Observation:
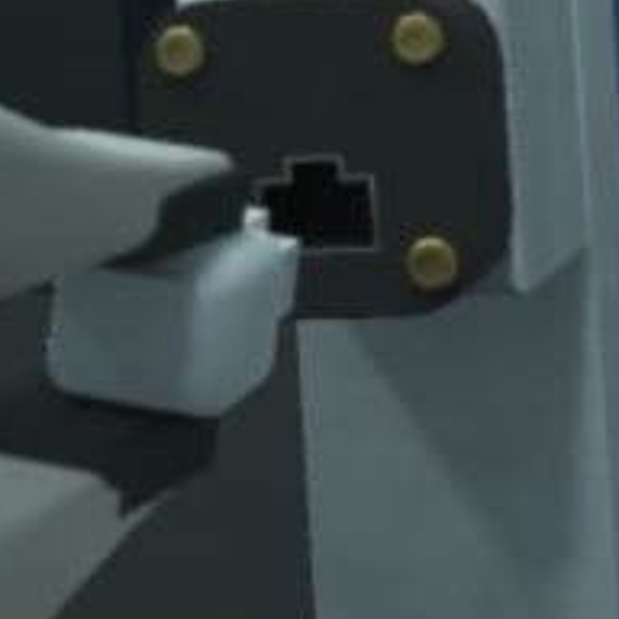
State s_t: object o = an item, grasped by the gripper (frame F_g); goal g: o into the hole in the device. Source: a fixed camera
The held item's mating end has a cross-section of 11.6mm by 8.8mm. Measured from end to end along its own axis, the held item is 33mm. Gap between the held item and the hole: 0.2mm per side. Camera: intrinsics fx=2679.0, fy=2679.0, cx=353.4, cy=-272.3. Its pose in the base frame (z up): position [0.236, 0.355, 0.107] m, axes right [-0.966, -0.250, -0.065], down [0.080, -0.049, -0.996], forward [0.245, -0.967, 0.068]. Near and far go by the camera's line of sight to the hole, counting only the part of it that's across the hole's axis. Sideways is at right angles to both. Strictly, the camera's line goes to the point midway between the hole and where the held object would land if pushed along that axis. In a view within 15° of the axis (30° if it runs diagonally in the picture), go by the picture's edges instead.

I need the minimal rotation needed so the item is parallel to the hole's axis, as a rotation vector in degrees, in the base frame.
[2, 0, 0]
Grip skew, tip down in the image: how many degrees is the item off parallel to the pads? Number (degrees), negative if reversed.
-4
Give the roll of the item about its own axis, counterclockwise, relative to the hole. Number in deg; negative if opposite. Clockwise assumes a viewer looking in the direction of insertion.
-11
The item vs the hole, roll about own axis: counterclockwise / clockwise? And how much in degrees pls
Clockwise, 11°
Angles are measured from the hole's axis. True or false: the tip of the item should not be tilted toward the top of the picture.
True
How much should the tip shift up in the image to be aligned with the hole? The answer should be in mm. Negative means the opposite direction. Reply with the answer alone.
+0.9
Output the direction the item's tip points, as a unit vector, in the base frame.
[0.01, -1.00, 0.04]
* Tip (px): (237,264)
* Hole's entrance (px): (317,215)
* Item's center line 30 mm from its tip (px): (135,331)
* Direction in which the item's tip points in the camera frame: [0.24, 0.01, 0.97]
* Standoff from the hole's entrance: 30.2 mm
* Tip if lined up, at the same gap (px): (232,255)
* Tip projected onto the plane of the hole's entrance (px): (321,222)
